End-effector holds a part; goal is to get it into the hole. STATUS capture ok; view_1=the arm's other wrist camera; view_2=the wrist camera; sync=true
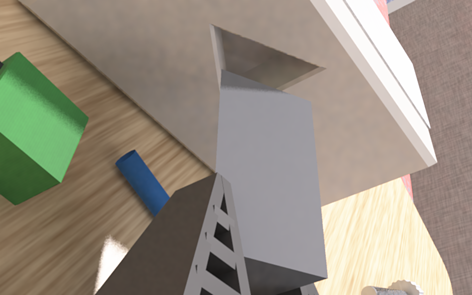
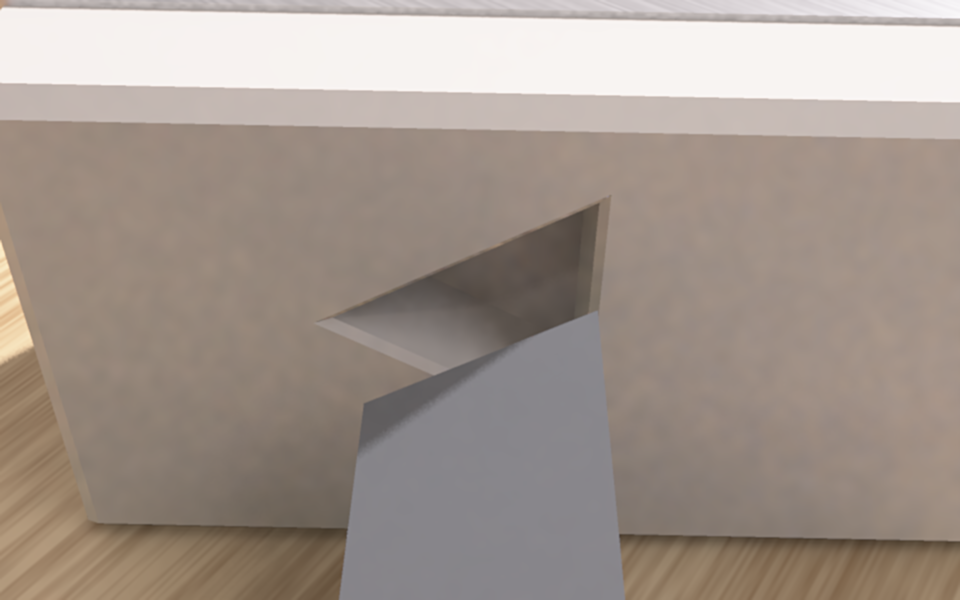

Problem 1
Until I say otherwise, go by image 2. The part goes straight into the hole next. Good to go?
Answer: Yes. It's lined up and straight, so push it straight in.
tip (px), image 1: (254, 104)
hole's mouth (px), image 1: (253, 72)
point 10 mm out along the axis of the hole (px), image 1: (253, 104)
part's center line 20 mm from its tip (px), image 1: (254, 179)
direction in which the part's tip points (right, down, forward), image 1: [0.02, -0.74, 0.67]
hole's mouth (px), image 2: (502, 327)
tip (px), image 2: (512, 406)
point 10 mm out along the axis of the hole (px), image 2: (502, 412)
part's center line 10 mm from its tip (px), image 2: (513, 505)
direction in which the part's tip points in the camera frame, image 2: [0.01, -0.65, 0.76]
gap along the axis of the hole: 9.1 mm
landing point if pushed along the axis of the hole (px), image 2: (512, 329)
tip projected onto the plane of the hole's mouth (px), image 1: (254, 75)
